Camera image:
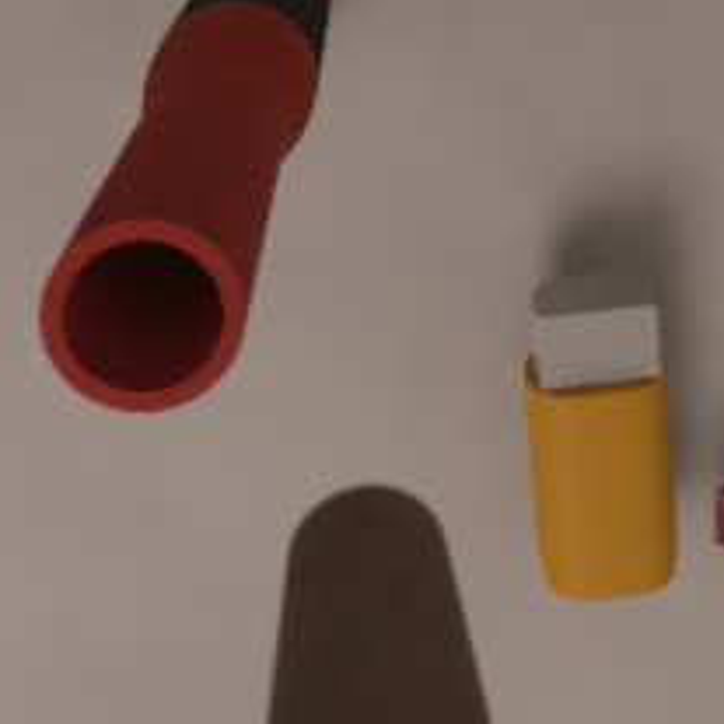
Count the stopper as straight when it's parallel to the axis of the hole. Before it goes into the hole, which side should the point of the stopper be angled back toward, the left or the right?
It should be angled back toward the right.
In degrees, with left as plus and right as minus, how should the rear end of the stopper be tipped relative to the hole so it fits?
+2.4°
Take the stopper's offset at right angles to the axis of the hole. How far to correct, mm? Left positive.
18.0 mm
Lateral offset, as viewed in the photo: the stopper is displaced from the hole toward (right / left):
Right
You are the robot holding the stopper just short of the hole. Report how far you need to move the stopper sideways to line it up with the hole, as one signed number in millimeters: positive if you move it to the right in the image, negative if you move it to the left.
-18.0 mm
